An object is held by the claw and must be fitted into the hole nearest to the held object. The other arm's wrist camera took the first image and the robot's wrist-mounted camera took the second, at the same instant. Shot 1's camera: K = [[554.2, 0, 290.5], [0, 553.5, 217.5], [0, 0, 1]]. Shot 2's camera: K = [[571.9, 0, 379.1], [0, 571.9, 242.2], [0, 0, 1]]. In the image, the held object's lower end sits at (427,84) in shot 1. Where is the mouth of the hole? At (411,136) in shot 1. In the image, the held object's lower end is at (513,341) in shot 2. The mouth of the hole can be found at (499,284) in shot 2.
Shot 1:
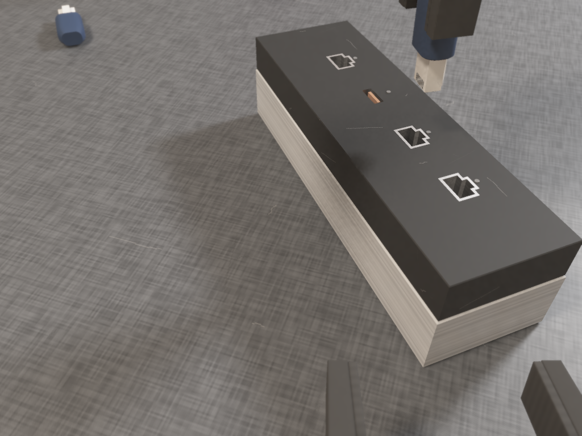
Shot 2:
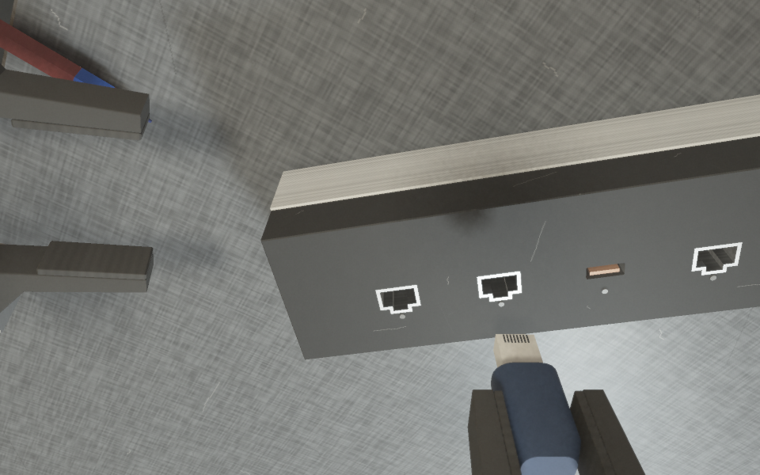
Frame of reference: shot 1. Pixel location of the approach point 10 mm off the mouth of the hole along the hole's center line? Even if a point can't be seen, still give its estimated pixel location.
(415,117)
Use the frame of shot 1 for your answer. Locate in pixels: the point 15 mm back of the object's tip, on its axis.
(432,49)
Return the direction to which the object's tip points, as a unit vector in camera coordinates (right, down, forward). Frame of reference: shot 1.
[0.03, 0.73, 0.69]
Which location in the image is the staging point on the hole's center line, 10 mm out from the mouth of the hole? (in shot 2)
(503,304)
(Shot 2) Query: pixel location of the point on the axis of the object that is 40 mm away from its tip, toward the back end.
(544,452)
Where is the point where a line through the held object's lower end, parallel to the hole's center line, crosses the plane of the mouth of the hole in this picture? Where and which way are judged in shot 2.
(501,291)
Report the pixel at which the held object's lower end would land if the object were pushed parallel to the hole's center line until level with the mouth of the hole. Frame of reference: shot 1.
(416,134)
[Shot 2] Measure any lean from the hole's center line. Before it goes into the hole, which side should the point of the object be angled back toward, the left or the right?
It should be angled back toward the right.
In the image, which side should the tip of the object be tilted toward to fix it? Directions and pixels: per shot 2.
Right
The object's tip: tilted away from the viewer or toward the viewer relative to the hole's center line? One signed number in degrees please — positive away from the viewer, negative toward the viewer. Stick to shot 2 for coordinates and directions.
1
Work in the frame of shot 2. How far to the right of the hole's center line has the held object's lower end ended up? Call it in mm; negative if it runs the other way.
0
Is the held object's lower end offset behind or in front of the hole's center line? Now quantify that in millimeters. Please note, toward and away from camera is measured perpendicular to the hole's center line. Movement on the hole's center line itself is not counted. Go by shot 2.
behind, 3 mm
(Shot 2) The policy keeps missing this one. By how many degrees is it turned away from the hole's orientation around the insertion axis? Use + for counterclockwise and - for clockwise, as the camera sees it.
-11°
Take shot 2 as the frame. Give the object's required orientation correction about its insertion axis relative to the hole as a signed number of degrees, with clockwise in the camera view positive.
-11°
